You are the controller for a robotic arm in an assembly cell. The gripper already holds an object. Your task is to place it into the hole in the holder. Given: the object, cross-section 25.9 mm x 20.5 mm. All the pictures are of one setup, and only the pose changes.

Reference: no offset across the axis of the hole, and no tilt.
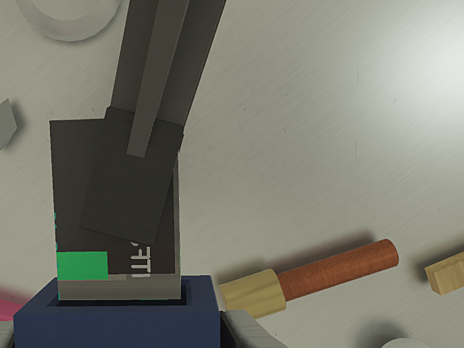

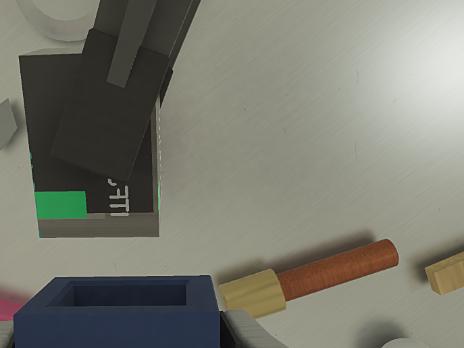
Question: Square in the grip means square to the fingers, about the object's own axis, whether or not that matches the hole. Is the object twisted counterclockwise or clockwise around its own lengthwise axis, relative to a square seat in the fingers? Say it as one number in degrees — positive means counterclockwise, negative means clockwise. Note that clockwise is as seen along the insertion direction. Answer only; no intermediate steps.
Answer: 0

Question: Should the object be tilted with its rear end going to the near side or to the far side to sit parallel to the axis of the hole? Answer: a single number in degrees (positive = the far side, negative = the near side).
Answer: 14

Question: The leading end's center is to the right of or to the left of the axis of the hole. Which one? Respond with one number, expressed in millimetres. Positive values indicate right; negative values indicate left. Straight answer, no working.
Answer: -3.9

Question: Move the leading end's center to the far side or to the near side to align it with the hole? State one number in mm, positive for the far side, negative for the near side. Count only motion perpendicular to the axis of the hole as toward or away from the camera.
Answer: -3.8
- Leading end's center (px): [104, 221]
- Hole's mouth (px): [124, 291]
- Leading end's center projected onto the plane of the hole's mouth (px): [107, 288]

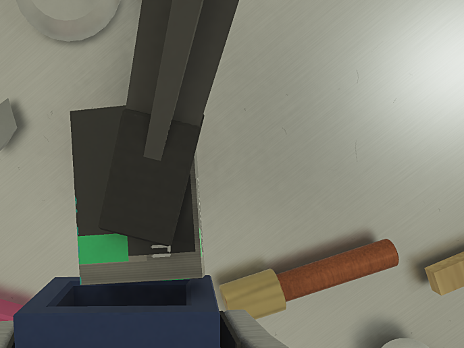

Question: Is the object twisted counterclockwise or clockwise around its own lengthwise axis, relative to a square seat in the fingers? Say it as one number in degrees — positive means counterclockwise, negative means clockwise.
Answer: 1

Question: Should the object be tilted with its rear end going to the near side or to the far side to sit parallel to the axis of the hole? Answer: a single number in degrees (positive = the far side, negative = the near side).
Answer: -11

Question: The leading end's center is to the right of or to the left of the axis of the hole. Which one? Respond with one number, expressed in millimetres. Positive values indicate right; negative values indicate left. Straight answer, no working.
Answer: 5.2

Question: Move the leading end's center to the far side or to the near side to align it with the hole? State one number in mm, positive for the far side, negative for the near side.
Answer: 0.5
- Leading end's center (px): [146, 280]
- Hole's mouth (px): [124, 291]
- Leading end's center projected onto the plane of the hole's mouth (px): [147, 291]

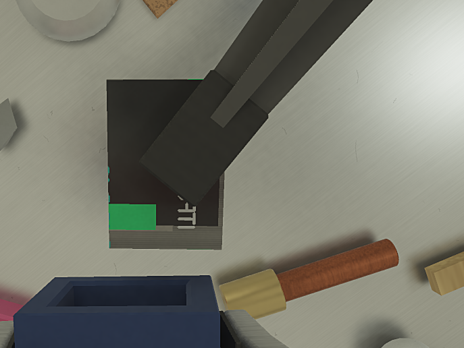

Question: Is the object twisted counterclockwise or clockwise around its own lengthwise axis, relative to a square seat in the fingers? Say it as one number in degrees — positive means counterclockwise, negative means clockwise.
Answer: 0

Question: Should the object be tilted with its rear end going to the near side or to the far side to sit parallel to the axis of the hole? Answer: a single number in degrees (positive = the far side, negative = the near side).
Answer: 6

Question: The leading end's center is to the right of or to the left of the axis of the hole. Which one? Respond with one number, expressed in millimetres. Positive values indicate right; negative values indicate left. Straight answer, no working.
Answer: 10.2

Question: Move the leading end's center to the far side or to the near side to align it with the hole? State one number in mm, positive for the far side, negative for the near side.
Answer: -12.3
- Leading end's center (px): [165, 238]
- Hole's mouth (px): [124, 291]
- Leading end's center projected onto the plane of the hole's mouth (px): [166, 279]

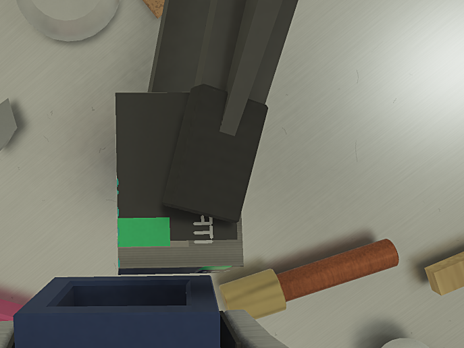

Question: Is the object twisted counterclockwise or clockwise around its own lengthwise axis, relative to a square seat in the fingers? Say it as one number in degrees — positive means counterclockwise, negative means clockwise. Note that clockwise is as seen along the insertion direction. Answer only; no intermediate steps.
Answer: -15

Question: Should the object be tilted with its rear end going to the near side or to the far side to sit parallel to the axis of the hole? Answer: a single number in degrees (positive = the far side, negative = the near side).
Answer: -15

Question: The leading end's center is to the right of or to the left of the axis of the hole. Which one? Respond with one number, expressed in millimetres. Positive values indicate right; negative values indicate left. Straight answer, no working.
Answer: 11.8

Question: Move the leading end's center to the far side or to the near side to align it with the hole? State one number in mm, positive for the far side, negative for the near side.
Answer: 2.0
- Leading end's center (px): [176, 271]
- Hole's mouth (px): [124, 291]
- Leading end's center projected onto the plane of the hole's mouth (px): [176, 292]

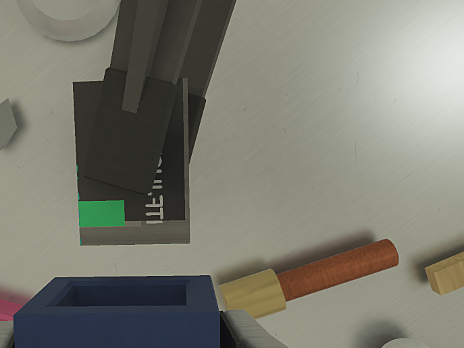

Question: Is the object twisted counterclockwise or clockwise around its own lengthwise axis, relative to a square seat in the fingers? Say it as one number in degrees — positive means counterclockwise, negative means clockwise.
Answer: 15

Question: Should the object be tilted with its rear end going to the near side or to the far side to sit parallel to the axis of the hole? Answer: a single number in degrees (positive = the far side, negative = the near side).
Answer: 0

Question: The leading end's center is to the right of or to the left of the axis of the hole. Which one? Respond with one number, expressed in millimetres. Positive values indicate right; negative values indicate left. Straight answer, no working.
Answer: 3.6

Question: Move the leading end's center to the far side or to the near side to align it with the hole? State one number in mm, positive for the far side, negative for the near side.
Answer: -14.8
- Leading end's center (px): [137, 238]
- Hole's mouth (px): [124, 291]
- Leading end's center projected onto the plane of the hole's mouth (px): [138, 278]

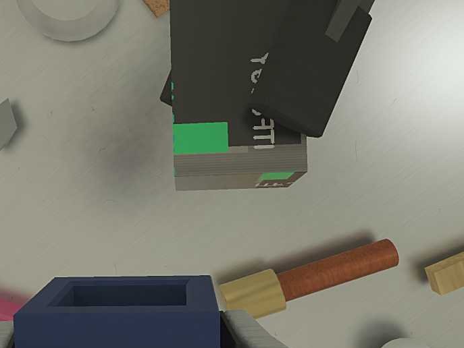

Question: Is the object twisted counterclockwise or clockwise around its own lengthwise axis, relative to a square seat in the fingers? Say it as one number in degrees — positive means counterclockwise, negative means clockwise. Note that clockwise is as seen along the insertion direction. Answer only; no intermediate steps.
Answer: -30

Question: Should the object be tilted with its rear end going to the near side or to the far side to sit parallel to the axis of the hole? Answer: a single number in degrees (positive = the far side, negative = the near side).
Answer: -11

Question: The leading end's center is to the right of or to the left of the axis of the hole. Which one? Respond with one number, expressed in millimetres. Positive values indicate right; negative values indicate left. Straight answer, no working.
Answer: 25.0

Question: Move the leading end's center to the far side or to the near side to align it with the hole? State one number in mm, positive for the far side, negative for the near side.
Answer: 3.2
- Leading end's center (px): [235, 182]
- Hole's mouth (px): [124, 291]
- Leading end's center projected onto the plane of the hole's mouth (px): [235, 293]
